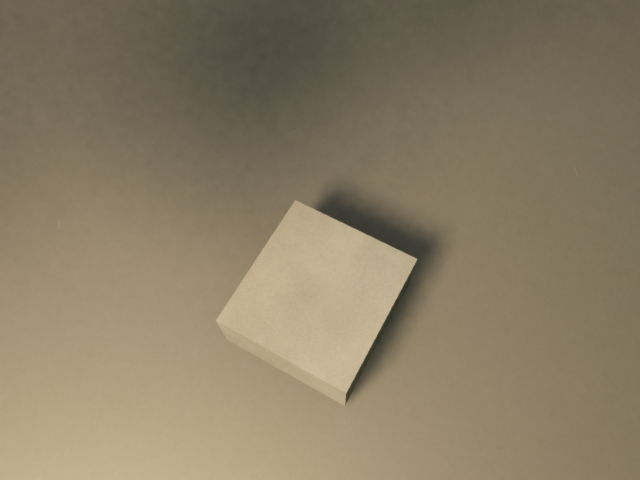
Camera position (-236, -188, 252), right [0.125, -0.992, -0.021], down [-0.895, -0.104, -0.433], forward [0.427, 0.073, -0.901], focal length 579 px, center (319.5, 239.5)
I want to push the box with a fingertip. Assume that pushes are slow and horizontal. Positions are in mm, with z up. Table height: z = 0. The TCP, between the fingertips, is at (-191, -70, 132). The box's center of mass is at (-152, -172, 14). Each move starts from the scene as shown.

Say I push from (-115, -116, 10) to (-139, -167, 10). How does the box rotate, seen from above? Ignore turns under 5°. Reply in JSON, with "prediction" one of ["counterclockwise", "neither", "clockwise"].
{"prediction": "clockwise"}

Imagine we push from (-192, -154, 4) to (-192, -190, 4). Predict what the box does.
It slides, and turns counterclockwise by about 5° (seen from above).

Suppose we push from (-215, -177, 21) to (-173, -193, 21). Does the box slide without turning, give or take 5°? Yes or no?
No

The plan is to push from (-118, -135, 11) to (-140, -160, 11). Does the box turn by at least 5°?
No

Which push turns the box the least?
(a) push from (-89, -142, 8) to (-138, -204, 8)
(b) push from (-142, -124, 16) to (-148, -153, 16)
(b)

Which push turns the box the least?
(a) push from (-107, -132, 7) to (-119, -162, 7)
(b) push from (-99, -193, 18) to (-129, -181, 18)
(b)

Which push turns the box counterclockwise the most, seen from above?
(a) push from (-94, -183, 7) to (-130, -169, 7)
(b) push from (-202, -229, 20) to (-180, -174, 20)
(a)

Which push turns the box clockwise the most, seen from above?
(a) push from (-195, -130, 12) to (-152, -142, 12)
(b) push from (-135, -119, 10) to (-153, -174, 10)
(a)
